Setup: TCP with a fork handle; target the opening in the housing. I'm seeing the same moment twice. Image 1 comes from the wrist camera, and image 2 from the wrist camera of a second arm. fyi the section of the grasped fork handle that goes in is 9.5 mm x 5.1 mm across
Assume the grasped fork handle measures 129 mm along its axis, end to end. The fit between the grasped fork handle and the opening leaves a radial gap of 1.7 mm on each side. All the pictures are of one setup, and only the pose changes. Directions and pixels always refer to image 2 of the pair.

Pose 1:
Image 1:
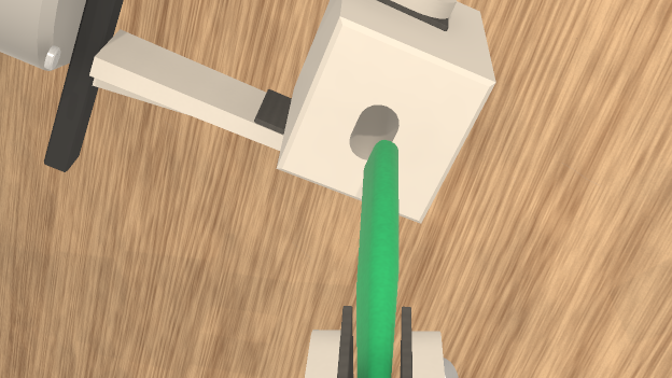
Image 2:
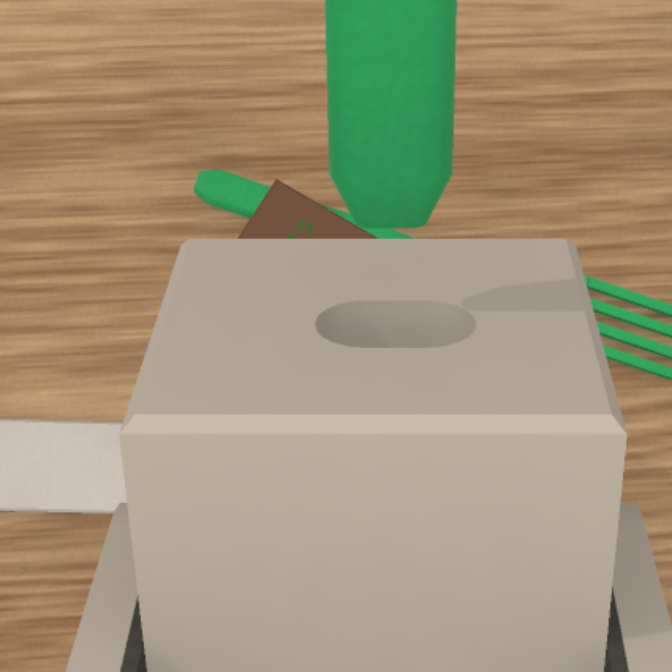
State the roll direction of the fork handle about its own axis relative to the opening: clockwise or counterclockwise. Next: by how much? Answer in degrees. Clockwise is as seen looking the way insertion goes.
0°

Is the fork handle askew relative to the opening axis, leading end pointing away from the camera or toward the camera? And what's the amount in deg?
0°

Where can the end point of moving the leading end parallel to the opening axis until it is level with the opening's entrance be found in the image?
[391, 314]

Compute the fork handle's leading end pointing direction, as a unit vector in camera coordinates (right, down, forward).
[0.00, 0.86, 0.52]

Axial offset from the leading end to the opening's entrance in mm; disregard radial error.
8.1 mm

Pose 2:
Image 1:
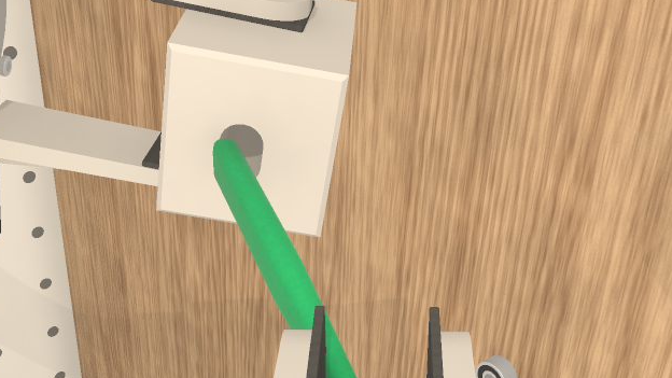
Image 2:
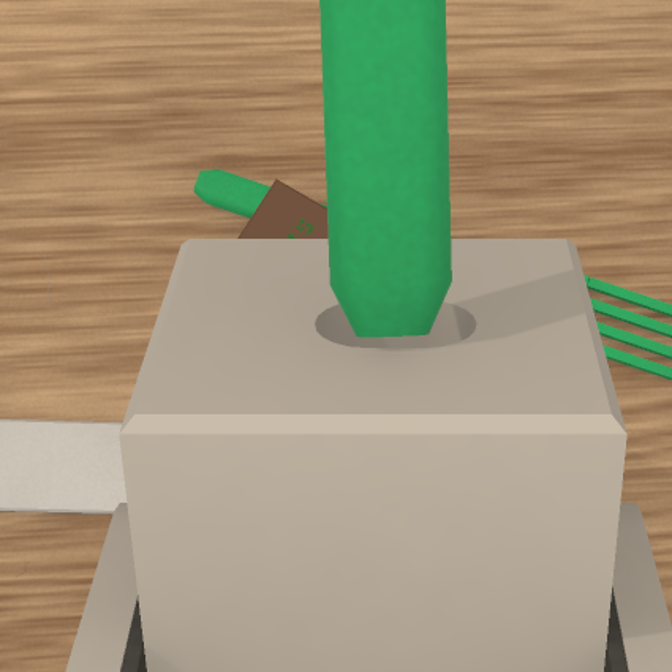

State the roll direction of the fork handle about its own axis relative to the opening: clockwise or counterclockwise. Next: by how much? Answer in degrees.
Counterclockwise, 8°

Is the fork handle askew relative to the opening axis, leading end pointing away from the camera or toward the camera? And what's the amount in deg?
Toward, 22°

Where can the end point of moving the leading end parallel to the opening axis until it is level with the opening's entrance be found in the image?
[392, 343]

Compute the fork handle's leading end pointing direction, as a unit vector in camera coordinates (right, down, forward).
[0.03, 0.99, 0.16]

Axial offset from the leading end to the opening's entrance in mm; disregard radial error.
0.7 mm

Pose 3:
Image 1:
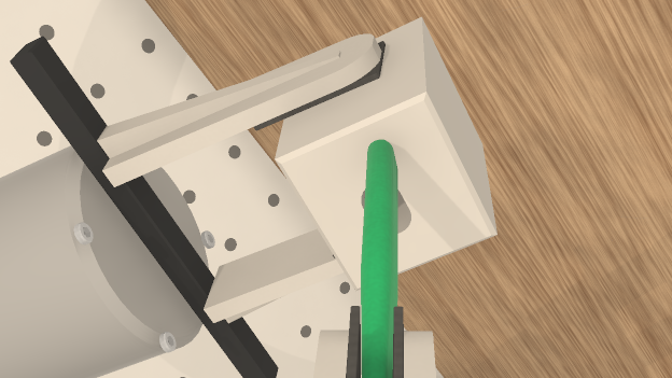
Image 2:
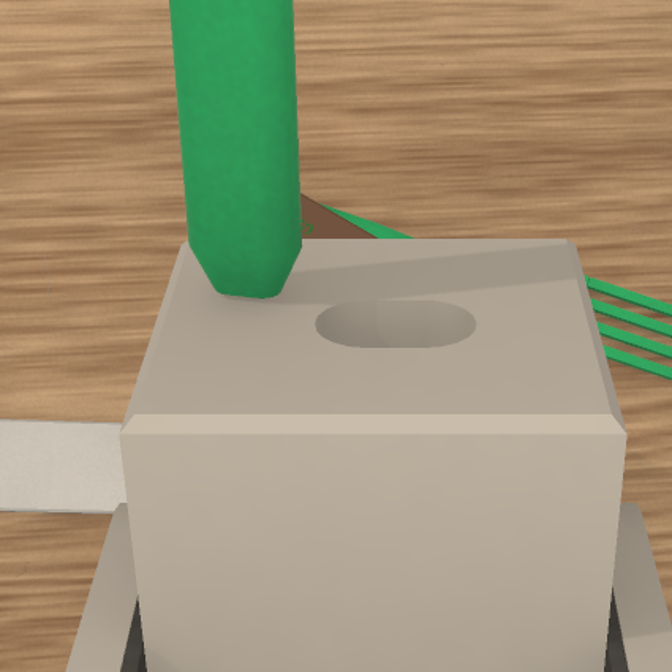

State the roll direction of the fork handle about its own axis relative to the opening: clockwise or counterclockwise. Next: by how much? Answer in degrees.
Clockwise, 14°

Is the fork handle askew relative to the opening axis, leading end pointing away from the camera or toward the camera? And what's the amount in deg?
0°

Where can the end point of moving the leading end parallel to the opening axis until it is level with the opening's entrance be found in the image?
[248, 294]

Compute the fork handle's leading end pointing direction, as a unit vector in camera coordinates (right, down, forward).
[0.00, 0.86, 0.51]

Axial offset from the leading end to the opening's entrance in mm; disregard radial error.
0.5 mm

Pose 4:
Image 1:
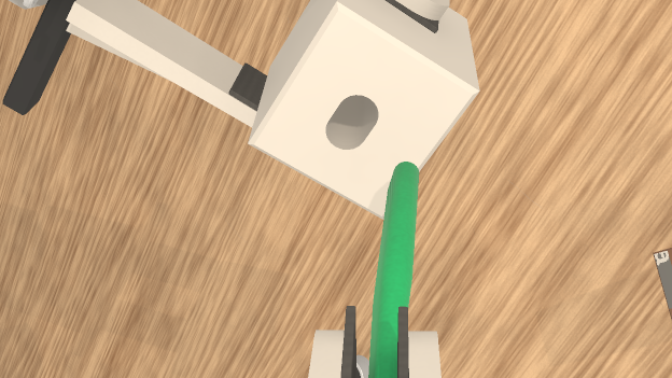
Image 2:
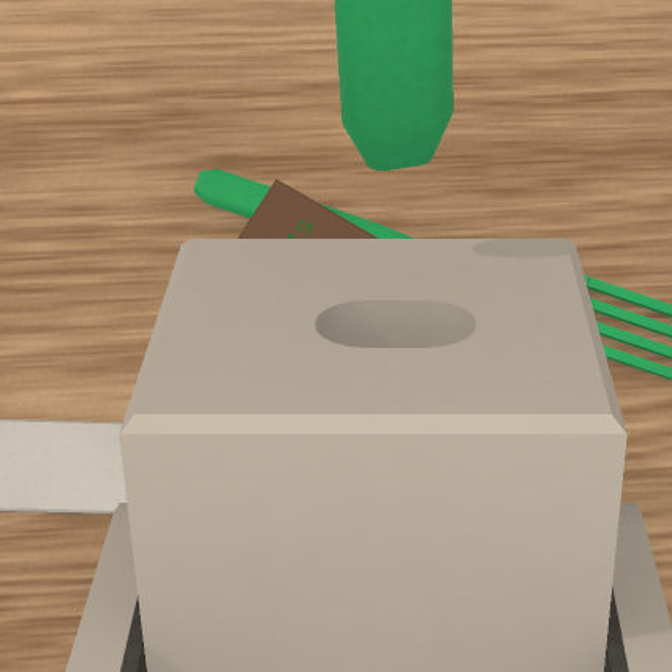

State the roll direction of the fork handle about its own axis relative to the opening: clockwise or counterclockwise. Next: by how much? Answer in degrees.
Counterclockwise, 17°

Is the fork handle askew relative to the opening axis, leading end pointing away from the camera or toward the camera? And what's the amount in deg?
Away, 5°

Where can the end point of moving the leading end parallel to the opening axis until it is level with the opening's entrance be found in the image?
[399, 257]

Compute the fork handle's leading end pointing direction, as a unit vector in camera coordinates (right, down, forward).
[0.04, 0.81, 0.58]

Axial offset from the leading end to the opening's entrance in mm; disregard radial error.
8.9 mm

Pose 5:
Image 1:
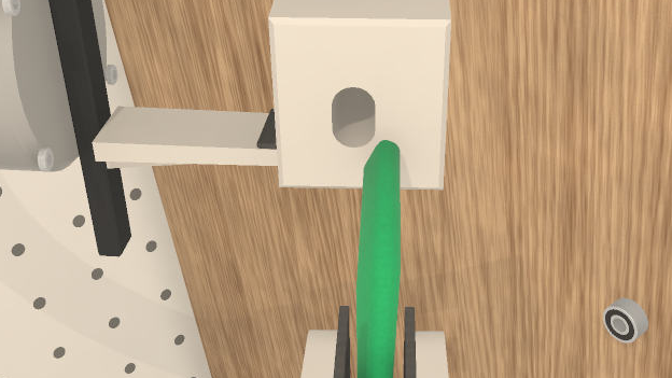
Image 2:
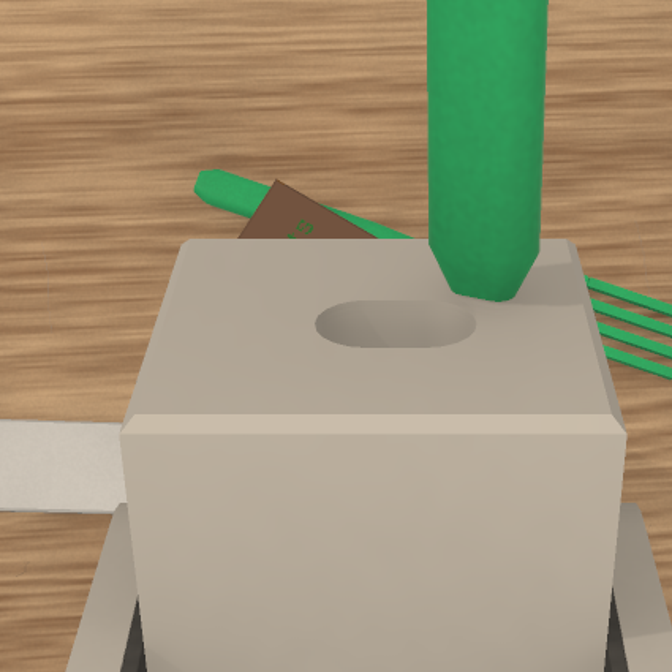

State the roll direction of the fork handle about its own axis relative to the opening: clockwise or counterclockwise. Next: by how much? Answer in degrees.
Clockwise, 28°

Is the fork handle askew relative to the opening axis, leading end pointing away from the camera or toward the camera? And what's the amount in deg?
0°

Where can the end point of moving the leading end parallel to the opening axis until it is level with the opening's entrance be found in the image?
[482, 293]

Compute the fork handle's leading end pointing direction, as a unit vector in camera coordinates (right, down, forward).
[0.02, 0.86, 0.51]

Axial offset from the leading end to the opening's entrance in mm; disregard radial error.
0.2 mm
